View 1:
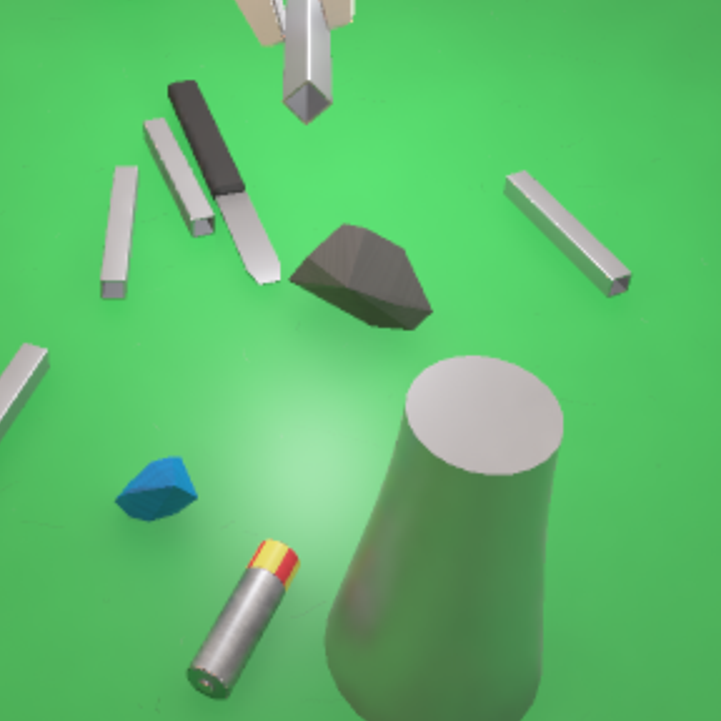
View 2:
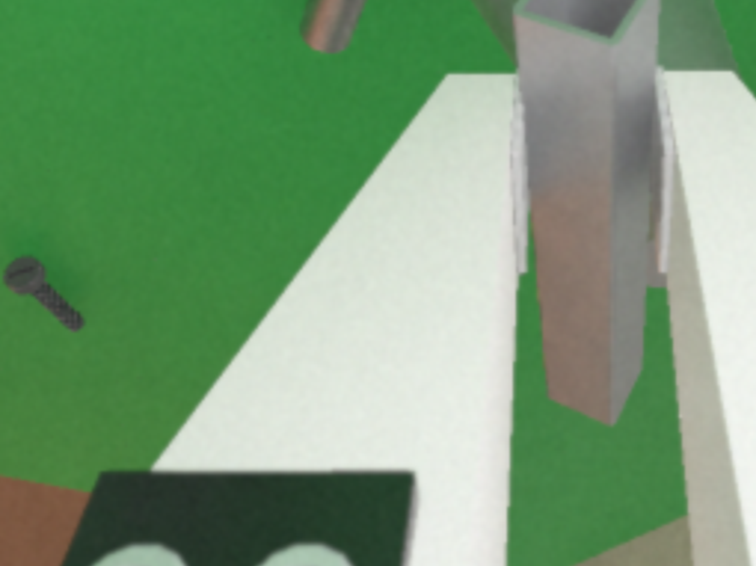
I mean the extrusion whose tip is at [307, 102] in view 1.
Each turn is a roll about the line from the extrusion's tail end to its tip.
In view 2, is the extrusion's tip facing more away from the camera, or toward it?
away

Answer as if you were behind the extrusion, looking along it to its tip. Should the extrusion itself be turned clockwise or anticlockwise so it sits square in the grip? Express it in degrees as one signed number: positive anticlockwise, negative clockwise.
26.5

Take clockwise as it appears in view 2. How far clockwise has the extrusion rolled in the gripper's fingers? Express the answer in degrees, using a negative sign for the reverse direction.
26.5
